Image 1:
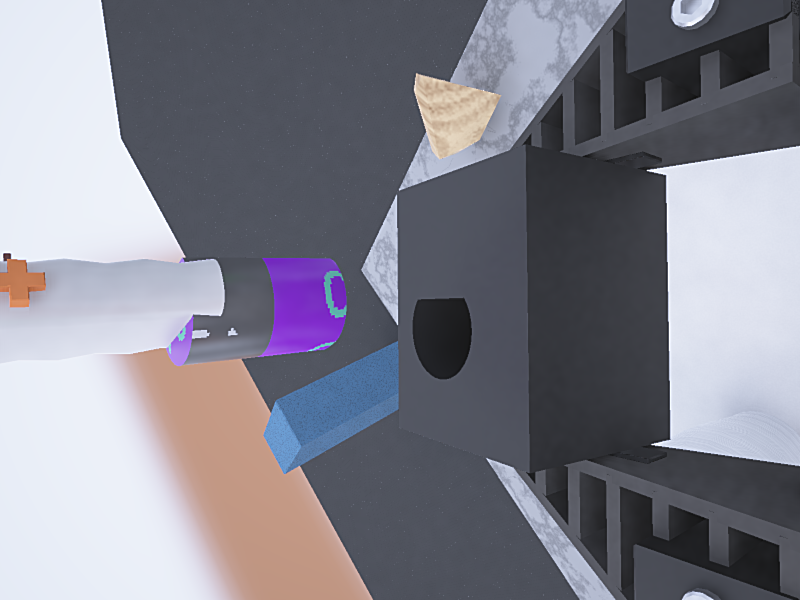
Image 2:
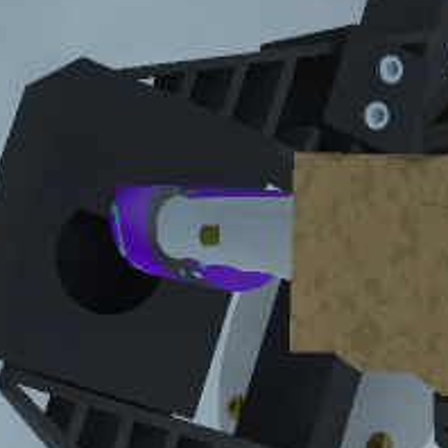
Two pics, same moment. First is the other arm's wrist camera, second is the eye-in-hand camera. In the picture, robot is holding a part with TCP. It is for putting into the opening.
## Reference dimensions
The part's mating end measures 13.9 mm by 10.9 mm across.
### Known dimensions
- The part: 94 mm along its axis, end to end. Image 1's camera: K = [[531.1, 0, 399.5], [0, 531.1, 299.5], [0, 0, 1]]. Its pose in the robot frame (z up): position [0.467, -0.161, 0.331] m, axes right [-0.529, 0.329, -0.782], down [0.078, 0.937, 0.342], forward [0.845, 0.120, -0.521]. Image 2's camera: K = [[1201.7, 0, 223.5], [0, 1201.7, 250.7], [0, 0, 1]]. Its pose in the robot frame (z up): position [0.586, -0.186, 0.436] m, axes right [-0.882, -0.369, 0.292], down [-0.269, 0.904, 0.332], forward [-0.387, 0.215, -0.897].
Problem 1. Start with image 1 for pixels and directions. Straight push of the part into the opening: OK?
Not yet. Tilt the part's back end 2.7° up in the image and 6.2° away from the camera, pivoting on its tip. Twist it 20.1° clockwise, as seen from its back end. Move the part 5 mm down in the image and 2 mm towards the camera. Then guide it straight in.
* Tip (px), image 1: (321, 300)
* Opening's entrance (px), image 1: (439, 329)
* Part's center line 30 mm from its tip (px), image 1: (77, 312)
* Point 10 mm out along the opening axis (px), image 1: (385, 331)
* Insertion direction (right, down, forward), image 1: [0.85, 0.00, 0.53]
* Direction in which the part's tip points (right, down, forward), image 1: [0.78, -0.04, 0.62]
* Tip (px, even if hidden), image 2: (160, 217)
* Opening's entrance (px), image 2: (111, 257)
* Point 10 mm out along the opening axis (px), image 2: (135, 257)
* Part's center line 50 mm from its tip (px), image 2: (412, 249)
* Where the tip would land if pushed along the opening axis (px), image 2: (110, 221)
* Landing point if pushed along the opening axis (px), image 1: (433, 300)
